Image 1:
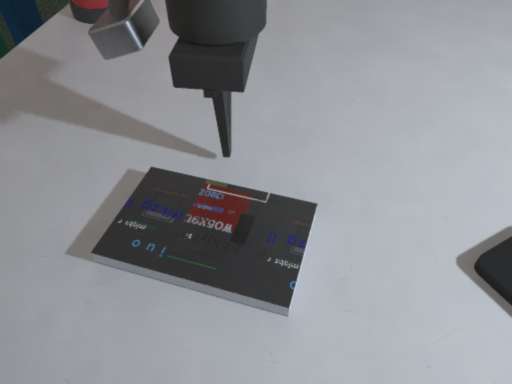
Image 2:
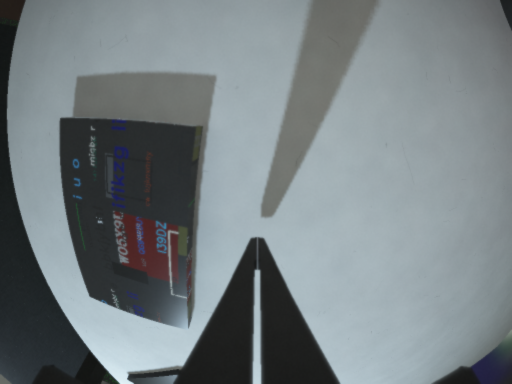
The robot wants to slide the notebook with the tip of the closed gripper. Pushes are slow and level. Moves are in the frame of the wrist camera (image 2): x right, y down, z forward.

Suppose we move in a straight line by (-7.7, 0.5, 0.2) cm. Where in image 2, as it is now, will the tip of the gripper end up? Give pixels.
(138, 243)

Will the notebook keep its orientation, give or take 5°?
Yes

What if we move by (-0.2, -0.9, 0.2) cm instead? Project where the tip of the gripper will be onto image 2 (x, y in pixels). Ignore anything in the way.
(253, 225)
